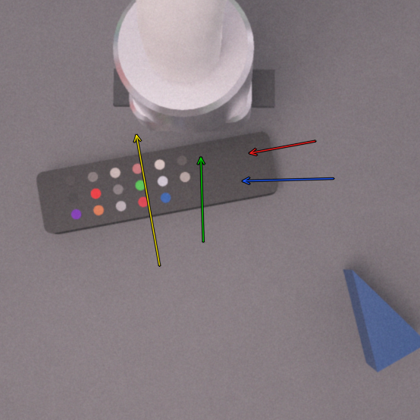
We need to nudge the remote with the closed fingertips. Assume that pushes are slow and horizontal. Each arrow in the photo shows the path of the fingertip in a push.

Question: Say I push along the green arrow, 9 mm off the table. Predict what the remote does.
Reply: It slides, and turns counterclockwise by about 25° (seen from above).
